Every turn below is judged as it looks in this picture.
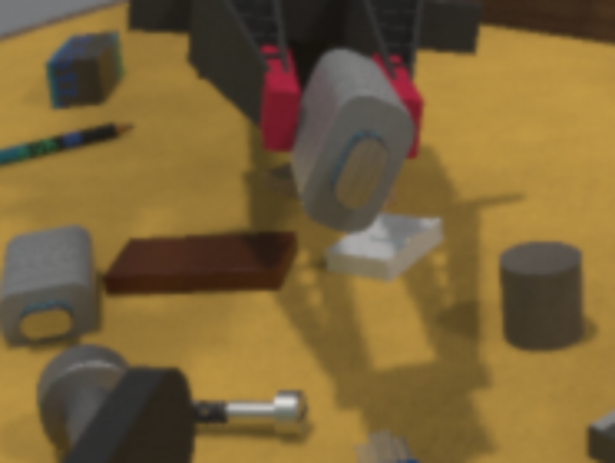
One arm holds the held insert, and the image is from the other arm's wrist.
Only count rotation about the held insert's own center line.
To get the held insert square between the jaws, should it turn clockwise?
no

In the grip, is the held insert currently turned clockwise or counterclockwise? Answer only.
clockwise
